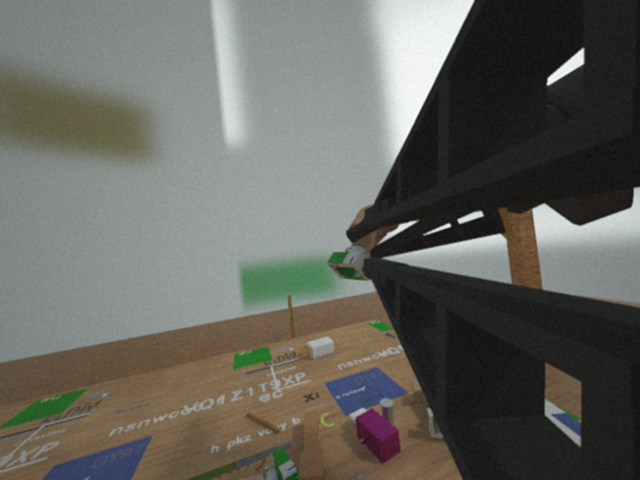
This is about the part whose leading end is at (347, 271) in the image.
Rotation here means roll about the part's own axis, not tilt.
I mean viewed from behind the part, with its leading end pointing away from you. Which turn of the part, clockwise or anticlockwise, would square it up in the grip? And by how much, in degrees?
0°
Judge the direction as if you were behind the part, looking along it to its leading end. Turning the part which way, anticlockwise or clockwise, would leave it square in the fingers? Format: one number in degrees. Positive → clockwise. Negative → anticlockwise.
0
